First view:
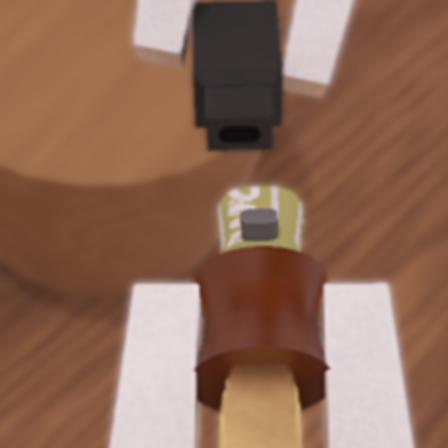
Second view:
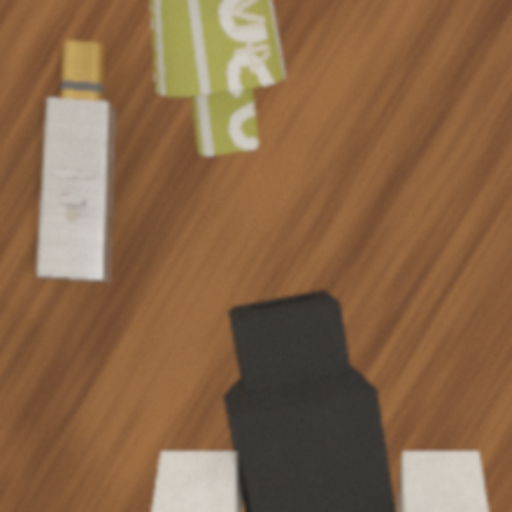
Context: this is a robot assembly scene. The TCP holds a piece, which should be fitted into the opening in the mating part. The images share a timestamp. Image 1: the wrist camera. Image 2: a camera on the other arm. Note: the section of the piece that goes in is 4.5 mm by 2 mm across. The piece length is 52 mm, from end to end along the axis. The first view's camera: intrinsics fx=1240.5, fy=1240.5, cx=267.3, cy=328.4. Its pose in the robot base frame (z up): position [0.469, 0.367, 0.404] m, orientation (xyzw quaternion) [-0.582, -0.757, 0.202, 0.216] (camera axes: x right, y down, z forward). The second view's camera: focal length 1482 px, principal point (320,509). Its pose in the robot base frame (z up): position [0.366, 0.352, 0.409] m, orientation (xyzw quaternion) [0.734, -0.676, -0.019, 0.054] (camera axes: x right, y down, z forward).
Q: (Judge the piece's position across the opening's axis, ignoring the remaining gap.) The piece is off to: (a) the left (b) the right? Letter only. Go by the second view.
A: a

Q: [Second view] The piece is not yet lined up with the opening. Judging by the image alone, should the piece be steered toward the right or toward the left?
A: Toward the right

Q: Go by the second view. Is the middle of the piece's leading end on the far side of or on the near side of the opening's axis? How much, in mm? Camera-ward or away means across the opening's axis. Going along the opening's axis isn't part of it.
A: 1 mm to the near side

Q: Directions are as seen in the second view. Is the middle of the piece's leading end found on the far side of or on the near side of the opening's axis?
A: near side

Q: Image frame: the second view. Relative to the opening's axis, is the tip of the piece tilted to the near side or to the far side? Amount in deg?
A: 10 degrees to the far side

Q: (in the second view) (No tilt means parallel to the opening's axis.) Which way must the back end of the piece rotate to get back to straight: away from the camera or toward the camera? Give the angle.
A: Away from the camera, 10°

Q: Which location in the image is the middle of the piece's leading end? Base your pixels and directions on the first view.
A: (260,194)

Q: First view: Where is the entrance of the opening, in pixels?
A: (239,134)

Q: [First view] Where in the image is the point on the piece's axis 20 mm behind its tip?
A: (260,296)

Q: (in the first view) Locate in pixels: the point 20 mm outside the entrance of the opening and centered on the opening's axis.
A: (244,248)

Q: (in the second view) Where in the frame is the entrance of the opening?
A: (282,301)

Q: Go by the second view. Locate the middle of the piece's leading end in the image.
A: (229,150)

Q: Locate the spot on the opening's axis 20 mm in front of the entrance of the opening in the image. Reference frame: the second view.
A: (235,29)

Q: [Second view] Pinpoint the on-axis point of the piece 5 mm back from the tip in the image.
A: (220,80)

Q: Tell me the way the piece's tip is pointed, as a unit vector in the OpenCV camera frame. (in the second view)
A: [0.10, 0.89, 0.44]

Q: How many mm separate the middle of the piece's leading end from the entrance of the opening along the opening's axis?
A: 12 mm

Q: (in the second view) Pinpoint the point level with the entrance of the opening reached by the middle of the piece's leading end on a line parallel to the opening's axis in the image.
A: (257,307)

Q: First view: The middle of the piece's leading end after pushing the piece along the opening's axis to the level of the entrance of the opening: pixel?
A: (256,129)

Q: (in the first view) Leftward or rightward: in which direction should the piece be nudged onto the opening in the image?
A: Leftward

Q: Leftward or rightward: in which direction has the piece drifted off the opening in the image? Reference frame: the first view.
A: Rightward
